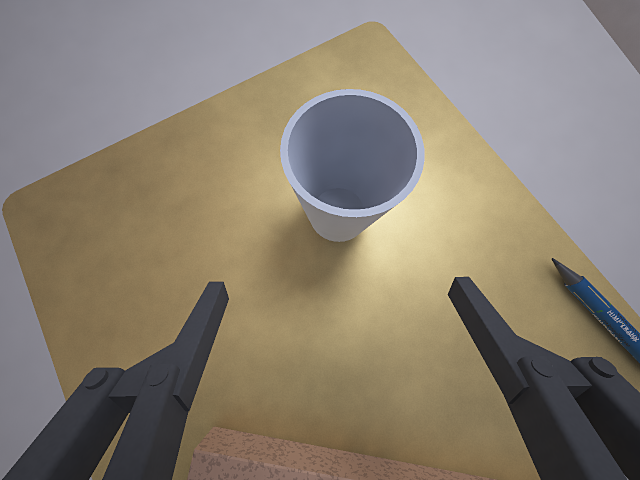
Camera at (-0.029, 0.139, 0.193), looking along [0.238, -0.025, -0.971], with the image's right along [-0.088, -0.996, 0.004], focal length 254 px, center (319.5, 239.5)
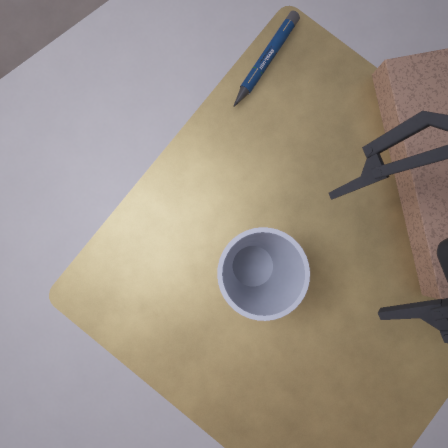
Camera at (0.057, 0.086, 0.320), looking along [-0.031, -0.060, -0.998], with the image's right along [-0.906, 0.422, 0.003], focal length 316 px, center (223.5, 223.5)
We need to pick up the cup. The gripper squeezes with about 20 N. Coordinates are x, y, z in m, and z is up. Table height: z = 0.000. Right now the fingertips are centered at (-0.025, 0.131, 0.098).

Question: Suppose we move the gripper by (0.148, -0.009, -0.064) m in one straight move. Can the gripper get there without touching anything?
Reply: No

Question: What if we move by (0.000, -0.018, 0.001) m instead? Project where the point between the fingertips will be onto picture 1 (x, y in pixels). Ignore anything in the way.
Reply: (389, 283)

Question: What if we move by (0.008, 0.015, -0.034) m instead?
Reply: (303, 279)

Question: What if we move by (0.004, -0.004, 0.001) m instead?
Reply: (349, 276)
